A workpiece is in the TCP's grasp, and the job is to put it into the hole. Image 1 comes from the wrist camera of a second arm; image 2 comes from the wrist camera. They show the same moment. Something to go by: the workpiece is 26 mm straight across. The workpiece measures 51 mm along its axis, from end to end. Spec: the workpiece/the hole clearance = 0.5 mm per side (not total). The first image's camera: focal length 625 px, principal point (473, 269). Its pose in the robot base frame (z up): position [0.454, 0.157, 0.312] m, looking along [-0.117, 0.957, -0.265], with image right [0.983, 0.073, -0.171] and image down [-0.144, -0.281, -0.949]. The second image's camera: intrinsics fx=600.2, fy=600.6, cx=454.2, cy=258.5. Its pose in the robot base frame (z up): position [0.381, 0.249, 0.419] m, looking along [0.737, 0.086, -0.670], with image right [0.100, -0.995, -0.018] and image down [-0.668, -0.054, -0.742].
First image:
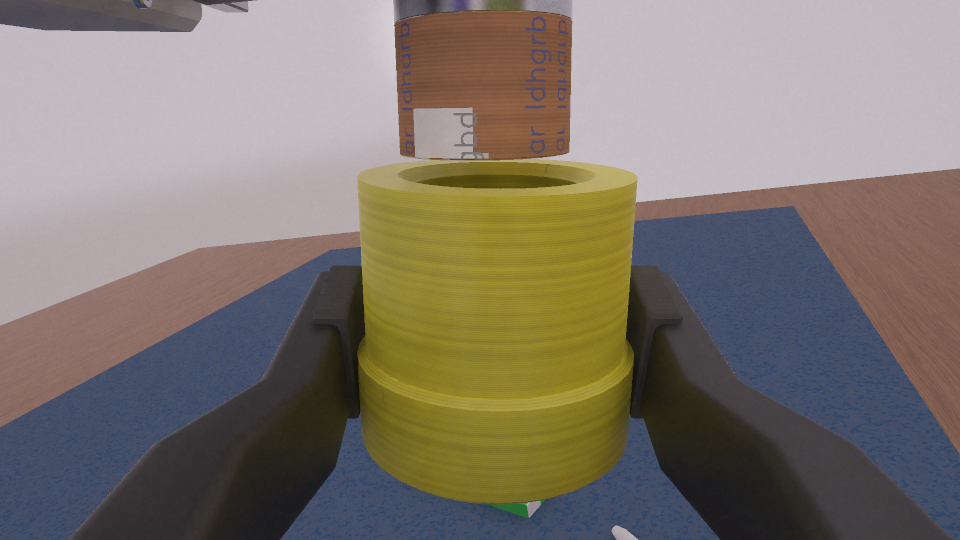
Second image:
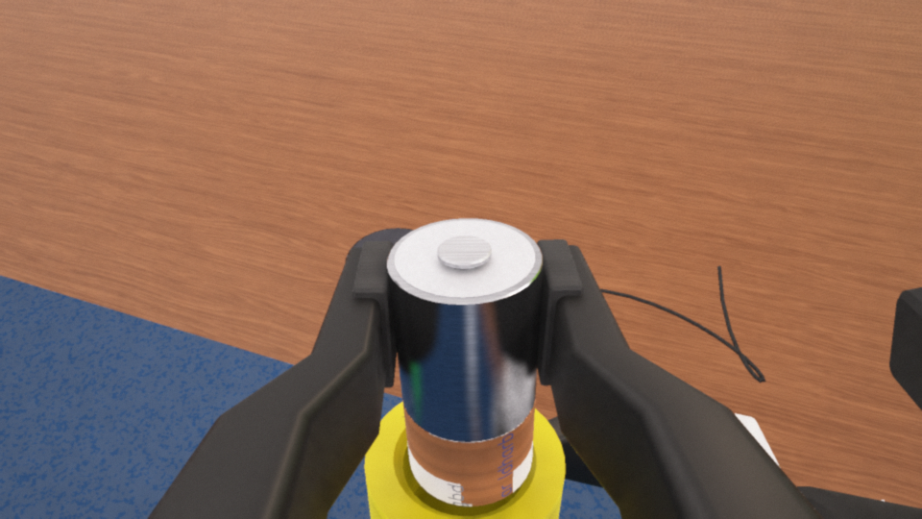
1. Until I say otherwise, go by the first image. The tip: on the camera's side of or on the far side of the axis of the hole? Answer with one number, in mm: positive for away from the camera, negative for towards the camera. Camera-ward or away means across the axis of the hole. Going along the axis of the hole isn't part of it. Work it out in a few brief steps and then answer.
The first image: tip at (484, 154), hole at (496, 173)
The second image: tip at (470, 452), hole at (464, 455)
Let g be the gap along the axis, d the offset away from the first image's camera, and s the offset to the right in the first image
s ≈ -1.9 mm
In the first image it looks 2.8 mm out along the axis: 0.99 g + 0.13 d = 2.8
In the second image it looks 1.2 mm across the axis (right is positive): -1.0 d + 0.03 s = 1.2
Solving: g = 3.0 mm, d = -1.3 mm
Answer: -1.3
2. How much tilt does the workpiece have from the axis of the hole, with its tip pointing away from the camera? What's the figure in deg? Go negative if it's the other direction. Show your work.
If it were straight, the workpiece would be seen about 84° from end-on
It's seen about 86° from end-on
Its tail end leans 86 - 84 = 2° away from the camera, so its tip points towards the camera
Answer: -2
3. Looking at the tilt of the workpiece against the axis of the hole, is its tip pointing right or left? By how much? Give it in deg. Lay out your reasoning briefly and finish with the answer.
Tip at (484, 154)
20 mm back along its center line: (482, 16)
If it were straight, that would be at (485, 15)
The difference has a component of 2.4 px left
At about 6.84 px/mm, that's 2.4 / 6.84 = 0.4 mm
Its tail end leans asin(0.4 / 20) = 1° that way, so its tip points right
Answer: right, 1°
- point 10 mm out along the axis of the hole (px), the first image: (497, 107)
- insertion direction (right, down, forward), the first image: [0.00, 0.96, 0.28]
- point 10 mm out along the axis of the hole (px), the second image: (465, 422)
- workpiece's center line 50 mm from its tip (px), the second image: (464, 255)
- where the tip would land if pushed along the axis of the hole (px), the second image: (470, 462)
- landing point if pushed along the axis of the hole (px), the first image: (484, 174)
